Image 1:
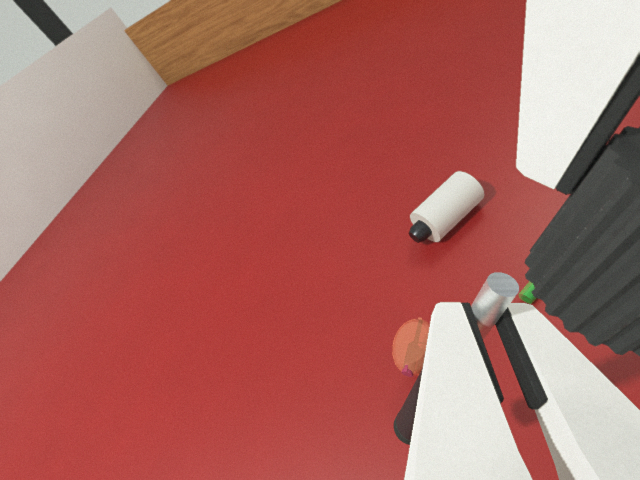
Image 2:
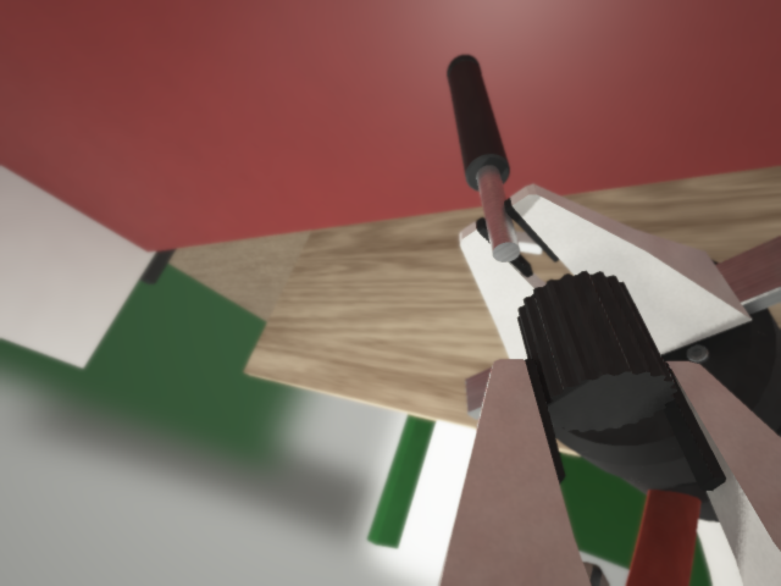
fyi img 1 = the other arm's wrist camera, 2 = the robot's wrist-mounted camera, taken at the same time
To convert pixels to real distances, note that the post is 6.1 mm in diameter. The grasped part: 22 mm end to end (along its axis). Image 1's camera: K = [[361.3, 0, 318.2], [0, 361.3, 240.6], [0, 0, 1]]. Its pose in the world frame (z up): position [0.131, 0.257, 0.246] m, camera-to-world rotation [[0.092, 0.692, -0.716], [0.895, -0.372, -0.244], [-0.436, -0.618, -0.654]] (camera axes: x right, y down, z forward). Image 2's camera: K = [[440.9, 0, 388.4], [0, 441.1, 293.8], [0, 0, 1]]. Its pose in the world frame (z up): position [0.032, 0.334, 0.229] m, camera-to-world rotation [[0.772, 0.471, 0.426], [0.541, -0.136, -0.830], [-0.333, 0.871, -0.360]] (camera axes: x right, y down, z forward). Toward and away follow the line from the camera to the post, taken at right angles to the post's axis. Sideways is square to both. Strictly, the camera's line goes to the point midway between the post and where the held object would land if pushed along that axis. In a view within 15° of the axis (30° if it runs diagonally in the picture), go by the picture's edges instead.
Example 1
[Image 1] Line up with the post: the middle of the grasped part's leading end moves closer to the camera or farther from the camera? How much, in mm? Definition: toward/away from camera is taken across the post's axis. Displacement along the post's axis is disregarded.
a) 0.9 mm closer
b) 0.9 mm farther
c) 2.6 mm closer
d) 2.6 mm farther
d
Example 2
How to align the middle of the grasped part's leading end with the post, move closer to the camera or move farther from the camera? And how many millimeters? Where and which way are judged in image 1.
Farther, 2.6 mm
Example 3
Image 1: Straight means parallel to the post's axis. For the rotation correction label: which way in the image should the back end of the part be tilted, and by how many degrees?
Left, 2°
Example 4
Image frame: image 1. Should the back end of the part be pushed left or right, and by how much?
Left, 2°
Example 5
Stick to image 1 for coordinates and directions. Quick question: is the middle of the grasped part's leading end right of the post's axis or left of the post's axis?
Right
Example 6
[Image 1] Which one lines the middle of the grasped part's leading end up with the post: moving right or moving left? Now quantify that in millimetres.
Left, 11.8 mm
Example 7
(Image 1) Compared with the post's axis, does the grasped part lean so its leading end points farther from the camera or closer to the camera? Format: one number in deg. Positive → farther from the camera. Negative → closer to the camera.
0
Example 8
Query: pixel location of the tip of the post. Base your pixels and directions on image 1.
(503, 284)
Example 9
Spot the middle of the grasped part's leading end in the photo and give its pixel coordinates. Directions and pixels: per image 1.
(599, 288)
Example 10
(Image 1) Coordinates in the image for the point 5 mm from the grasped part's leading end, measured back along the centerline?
(620, 269)
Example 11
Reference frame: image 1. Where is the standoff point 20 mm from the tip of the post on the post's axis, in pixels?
(551, 210)
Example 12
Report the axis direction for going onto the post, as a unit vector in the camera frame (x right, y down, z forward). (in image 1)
[-0.01, 0.68, 0.74]
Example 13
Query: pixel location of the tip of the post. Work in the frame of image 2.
(506, 252)
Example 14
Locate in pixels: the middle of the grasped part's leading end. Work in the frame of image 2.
(571, 307)
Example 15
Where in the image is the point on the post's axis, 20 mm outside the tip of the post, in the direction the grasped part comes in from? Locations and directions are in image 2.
(523, 324)
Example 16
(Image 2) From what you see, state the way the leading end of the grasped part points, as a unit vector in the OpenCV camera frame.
[-0.01, -0.75, 0.66]
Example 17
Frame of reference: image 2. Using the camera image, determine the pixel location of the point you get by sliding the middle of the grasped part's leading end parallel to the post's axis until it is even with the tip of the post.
(555, 262)
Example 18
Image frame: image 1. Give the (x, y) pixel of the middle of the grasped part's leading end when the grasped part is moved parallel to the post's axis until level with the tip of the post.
(556, 331)
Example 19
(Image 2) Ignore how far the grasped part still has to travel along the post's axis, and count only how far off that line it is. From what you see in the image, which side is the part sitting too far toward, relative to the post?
The right
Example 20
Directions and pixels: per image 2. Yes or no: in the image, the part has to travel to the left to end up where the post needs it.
Yes
